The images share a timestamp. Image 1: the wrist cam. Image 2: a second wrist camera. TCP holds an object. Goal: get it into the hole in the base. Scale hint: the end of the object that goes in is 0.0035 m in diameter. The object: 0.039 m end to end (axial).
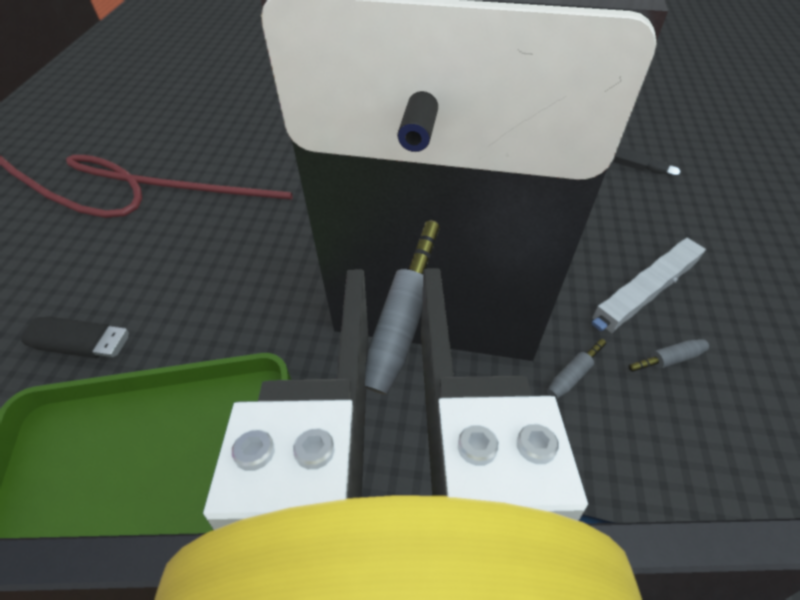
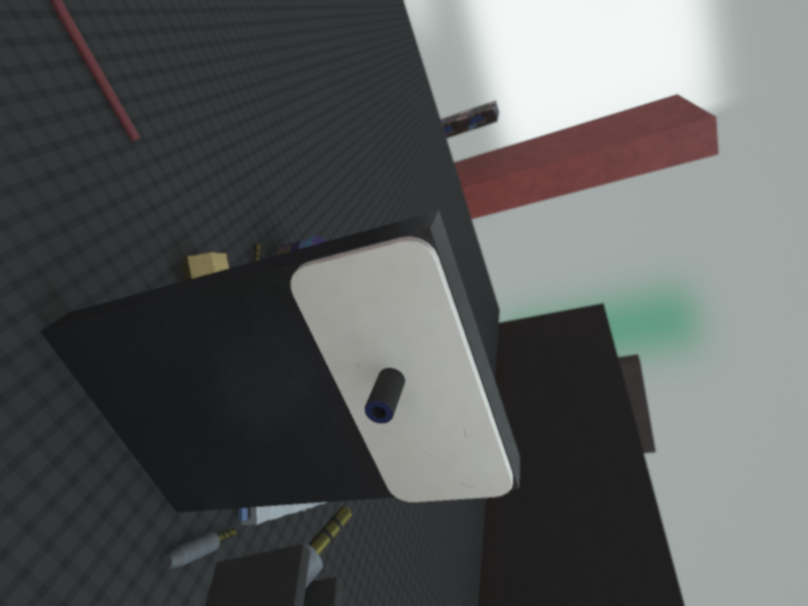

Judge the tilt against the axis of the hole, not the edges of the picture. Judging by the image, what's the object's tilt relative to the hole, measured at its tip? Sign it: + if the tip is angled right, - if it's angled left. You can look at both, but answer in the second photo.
19°

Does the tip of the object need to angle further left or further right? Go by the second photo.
Further left

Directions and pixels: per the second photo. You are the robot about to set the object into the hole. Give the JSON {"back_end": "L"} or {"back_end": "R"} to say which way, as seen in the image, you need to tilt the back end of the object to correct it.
{"back_end": "R"}

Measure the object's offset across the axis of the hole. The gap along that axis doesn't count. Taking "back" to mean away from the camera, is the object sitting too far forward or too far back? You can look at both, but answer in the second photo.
too far back
